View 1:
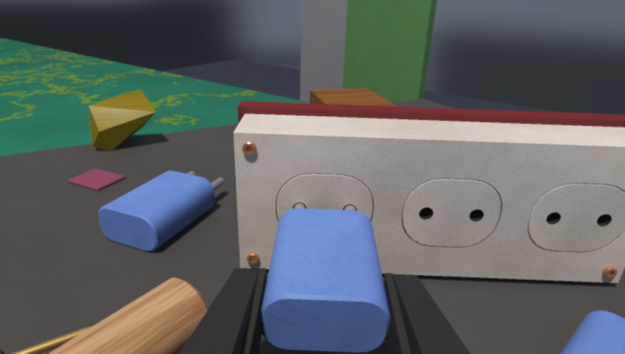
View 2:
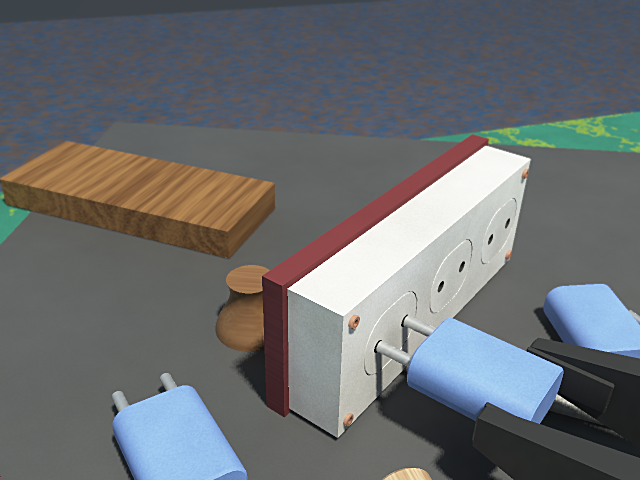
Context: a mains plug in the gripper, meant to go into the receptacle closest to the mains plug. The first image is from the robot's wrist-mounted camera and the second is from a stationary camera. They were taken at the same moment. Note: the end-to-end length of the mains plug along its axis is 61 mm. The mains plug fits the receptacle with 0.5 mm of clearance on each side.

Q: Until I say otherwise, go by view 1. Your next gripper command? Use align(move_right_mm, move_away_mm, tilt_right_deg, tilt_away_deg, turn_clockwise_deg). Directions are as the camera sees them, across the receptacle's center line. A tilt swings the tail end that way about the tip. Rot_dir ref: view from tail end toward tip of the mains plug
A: align(-0.1, 0.5, 0, 0, 0)
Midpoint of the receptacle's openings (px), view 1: (324, 209)
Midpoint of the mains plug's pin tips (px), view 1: (324, 208)
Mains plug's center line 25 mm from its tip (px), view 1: (324, 245)
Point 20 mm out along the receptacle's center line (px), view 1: (324, 238)
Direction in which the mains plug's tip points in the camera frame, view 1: [0.03, -0.41, 0.91]
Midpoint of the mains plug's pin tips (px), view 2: (392, 332)
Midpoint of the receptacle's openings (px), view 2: (391, 333)
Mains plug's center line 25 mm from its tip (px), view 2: (450, 360)
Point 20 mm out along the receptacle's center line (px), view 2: (437, 355)
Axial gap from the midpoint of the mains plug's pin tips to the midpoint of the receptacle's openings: 0.2 mm
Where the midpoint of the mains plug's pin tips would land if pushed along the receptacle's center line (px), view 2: (391, 332)
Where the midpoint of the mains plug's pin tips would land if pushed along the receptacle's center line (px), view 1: (324, 208)
